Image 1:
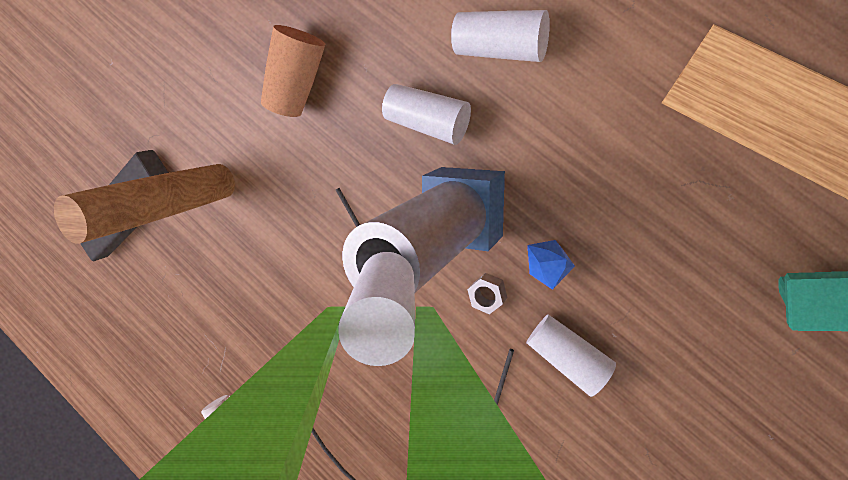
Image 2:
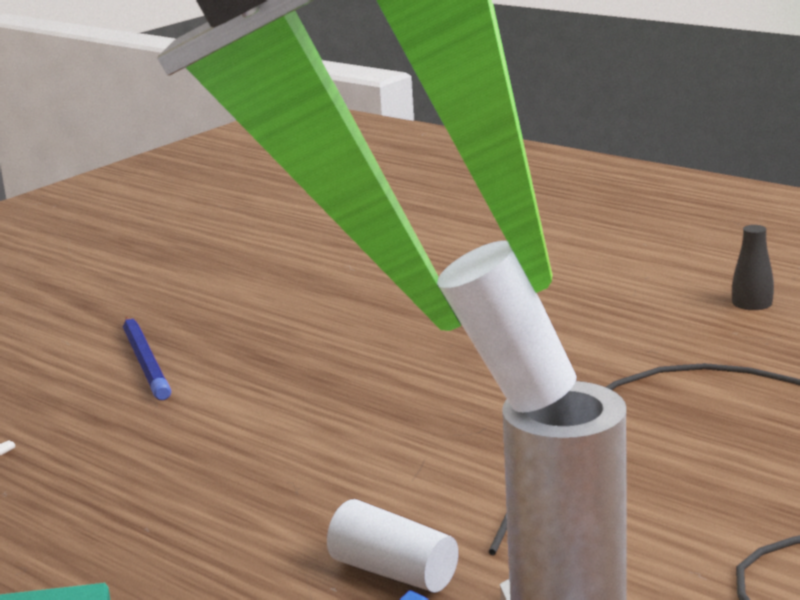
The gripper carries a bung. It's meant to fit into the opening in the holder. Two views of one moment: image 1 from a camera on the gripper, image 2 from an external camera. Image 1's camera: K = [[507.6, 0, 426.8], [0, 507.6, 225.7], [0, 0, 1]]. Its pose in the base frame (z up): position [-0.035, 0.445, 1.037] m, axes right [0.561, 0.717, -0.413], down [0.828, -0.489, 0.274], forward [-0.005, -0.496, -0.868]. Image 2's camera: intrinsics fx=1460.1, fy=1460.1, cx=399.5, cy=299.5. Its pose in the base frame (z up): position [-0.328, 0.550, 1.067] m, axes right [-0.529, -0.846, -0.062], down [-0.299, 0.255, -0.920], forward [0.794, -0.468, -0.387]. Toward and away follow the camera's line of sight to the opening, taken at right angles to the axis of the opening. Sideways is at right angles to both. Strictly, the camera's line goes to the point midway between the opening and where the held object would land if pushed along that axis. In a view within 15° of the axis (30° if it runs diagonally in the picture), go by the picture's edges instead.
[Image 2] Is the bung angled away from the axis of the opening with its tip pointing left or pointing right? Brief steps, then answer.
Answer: Tip at (543, 390)
30 mm back along its center line: (496, 303)
If it were straight, that would be at (540, 293)
The difference has a component of 45.0 px left
At about 3.63 px/mm, that's 45.0 / 3.63 = 12.4 mm
Its rear end leans asin(12.4 / 30) = 24° that way, so its tip points right
So: Right

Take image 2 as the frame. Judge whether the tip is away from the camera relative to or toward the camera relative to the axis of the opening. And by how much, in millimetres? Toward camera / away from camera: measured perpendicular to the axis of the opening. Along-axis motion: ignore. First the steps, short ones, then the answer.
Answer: Image 2: tip at (543, 390), opening at (564, 408)
Image 1: tip at (387, 276), opening at (379, 264)
Let g be the gap along the axis, d the offset away from image 2's camera, and s the offset to the right in image 2
s ≈ -5.7 mm
In image 2 it looks 4.9 mm out along the axis: 0.89 g + 0.46 d = 4.9
In image 1 it looks 5.4 mm across the axis (down is positive): 0.79 d - 0.61 s = 5.4
Solving: g = 4.2 mm, d = 2.4 mm
So: Away, 2.4 mm

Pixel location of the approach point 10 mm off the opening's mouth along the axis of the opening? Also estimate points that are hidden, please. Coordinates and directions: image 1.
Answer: (366, 274)

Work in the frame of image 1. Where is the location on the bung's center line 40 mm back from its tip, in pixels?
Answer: (377, 327)

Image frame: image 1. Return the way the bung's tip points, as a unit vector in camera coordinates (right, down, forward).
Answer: [0.00, -0.29, 0.96]

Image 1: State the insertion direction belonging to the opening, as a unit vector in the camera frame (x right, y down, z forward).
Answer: [0.41, -0.27, 0.87]

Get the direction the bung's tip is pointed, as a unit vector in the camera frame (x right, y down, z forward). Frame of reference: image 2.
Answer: [0.47, 0.83, 0.31]

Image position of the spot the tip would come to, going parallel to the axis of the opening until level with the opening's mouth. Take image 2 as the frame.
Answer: (543, 404)

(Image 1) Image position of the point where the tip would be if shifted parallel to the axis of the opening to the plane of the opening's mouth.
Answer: (392, 272)

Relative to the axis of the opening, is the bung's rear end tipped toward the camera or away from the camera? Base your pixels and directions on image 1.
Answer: Toward

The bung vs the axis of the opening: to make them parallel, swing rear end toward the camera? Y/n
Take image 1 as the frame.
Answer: No
